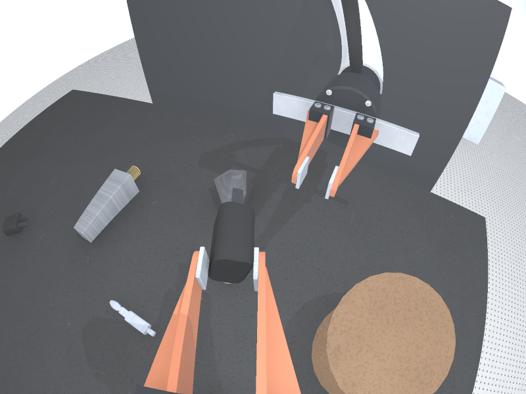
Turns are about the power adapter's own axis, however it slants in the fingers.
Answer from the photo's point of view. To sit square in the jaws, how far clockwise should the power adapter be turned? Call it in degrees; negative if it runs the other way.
-19
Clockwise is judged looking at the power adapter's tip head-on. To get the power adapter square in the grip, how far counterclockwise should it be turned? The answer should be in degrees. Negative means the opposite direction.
-19
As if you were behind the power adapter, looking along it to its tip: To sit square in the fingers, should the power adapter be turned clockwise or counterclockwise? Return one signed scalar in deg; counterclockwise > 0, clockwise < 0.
19
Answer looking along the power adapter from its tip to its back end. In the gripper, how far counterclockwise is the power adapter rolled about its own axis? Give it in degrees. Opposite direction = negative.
19
